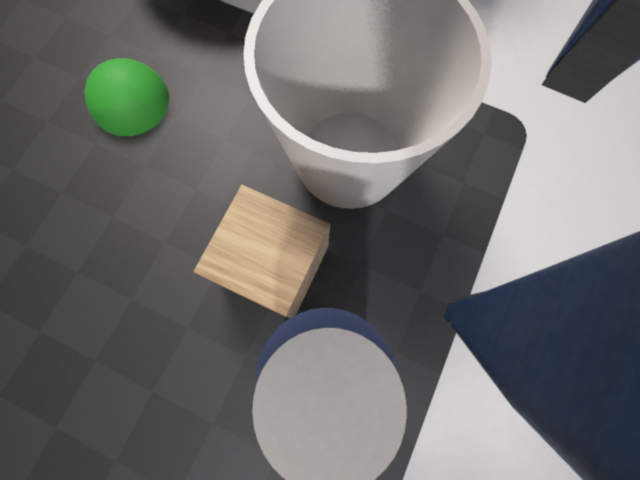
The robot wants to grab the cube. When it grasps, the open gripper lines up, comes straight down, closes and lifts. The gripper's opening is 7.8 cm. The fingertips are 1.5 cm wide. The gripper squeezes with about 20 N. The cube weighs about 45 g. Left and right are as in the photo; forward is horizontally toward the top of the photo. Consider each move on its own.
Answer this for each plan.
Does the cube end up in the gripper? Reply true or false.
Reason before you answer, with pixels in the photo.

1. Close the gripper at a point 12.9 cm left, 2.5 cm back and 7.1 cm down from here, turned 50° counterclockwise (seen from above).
Open fingertips: (154, 225) and (202, 377)
Their height above the table: 1.4 cm
Way in: clear.
Between the pads: nothing. They close 1.1 cm to the side of it.
Answer: false

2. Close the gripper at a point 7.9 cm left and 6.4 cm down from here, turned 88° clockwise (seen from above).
Open fingertips: (210, 210) and (357, 278)
Their height above the table: 2.1 cm
Way in: clear.
The fingers overlap it by 2.1 cm from their tips.
Width at the pads: 4.1 cm
Once gripped, the pads press on it head-on.
Weight: about 45 g
Center of mass: (269, 257), 0.9 cm horizontally from the middle of where it's gripped
The pads can hold that.
Answer: true

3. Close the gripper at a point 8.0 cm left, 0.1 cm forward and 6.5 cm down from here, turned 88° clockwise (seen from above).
Open fingertips: (209, 210) and (354, 277)
Their height above the table: 2.0 cm
Way in: clear.
The fingers overlap it by 2.2 cm from their tips.
Width at the pads: 4.1 cm
Once gripped, the pads press on it head-on.
Weight: about 45 g
Center of mass: (269, 257), 0.9 cm horizontally from the middle of where it's gripped
The pads can hold that.
Answer: true
